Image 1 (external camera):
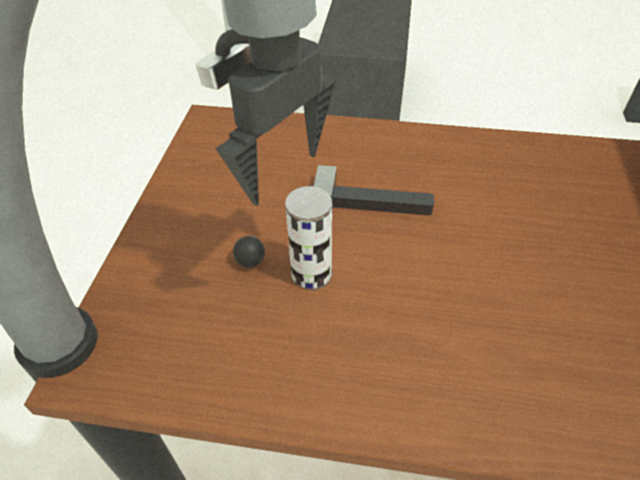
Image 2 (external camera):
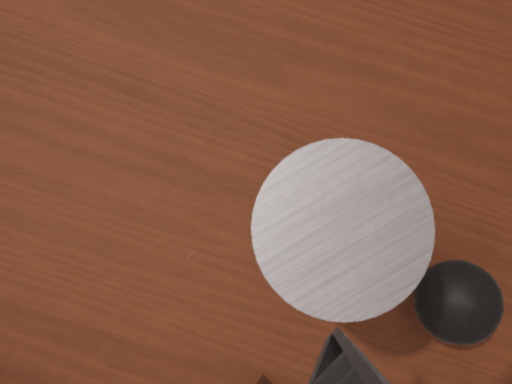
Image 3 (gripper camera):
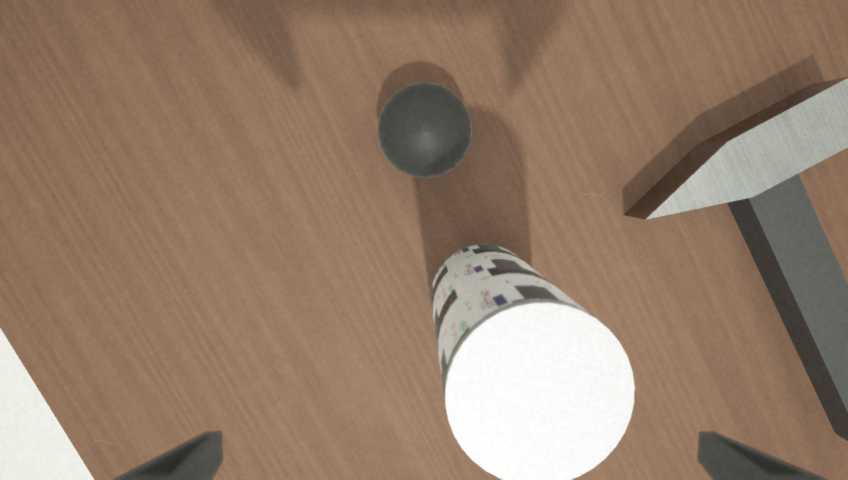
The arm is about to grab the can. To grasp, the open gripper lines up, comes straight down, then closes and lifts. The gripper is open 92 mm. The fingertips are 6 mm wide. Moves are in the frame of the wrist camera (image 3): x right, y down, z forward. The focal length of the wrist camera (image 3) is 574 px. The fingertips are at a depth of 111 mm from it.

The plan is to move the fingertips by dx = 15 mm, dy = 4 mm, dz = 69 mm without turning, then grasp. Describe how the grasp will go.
It's held firmly, and lifts cleanly.

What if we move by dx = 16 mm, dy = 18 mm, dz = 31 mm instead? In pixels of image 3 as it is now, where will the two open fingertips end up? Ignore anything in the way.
(332, 475) and (704, 475)

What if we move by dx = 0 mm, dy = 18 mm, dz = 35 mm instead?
(271, 466) and (632, 465)

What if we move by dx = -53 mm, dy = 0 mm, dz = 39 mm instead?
(68, 392) and (424, 393)

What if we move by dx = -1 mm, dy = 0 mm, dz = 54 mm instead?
(284, 377) and (603, 378)

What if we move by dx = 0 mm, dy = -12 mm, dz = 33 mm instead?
(269, 350) and (635, 352)
